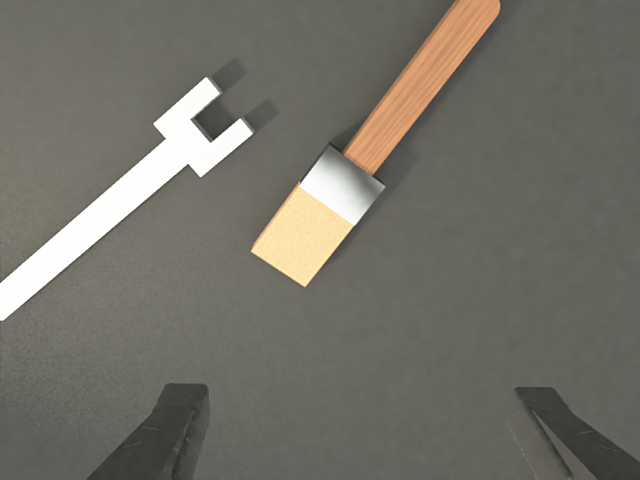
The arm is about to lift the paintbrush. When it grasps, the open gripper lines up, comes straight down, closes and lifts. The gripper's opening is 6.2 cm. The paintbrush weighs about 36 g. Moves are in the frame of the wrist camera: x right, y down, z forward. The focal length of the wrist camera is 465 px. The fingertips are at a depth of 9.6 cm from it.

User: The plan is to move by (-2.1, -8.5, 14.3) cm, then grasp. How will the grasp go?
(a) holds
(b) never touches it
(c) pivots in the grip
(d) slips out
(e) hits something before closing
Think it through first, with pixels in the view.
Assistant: Open fingertips: (235, 139) and (355, 141)
Their height above the table: 0.4 cm
Way in: a finger hits the paintbrush at (358, 152).
Answer: e
